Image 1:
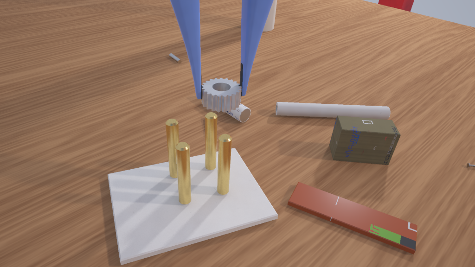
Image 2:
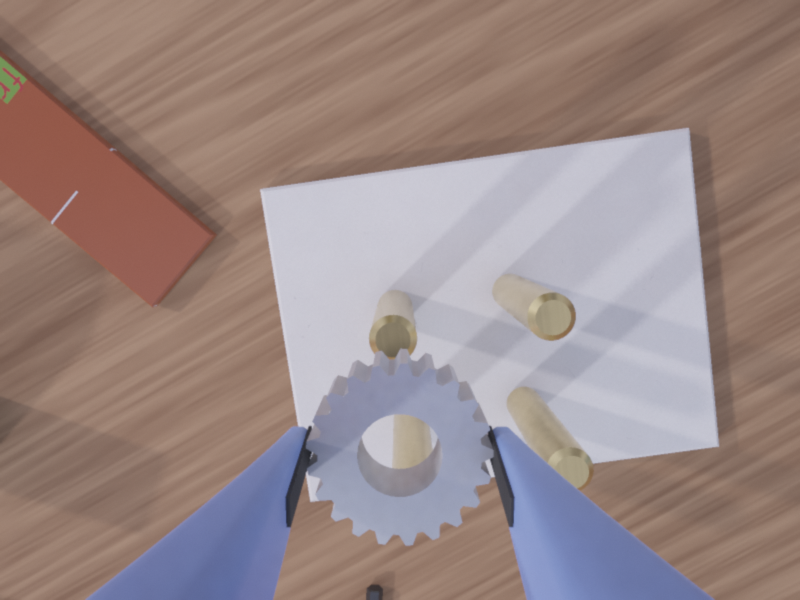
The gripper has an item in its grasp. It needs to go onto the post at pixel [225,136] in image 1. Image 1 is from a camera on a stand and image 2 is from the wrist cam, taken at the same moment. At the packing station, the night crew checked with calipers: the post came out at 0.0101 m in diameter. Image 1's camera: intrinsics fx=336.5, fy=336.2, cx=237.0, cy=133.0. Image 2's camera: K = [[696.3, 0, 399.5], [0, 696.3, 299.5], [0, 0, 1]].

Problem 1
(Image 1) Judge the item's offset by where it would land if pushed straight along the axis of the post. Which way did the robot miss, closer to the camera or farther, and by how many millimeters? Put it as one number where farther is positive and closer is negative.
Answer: +11.6 mm
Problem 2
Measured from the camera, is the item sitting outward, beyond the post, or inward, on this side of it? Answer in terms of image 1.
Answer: Outward
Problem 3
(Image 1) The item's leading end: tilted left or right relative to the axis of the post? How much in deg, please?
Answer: 0 degrees
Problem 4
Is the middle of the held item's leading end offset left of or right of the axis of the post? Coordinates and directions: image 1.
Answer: Left
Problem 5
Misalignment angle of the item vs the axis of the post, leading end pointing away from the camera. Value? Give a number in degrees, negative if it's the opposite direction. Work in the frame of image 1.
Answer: 0
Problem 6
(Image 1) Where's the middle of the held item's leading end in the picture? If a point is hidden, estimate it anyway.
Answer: (220, 102)
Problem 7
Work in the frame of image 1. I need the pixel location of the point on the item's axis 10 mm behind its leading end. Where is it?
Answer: (221, 90)
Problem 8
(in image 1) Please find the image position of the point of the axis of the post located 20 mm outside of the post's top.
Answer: (226, 114)
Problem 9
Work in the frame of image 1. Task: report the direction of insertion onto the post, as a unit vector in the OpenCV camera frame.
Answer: [-0.06, 0.82, 0.57]
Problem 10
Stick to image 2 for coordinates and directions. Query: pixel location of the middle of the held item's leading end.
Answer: (399, 431)
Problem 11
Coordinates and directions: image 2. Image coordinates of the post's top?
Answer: (392, 340)
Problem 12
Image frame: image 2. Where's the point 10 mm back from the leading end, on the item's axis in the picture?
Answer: (399, 450)
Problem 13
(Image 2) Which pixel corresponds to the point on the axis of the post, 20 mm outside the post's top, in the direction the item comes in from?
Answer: (391, 358)
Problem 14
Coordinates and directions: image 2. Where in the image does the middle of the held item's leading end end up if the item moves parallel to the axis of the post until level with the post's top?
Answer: (399, 398)
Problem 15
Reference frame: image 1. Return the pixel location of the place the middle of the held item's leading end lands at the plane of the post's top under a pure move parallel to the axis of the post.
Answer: (220, 127)
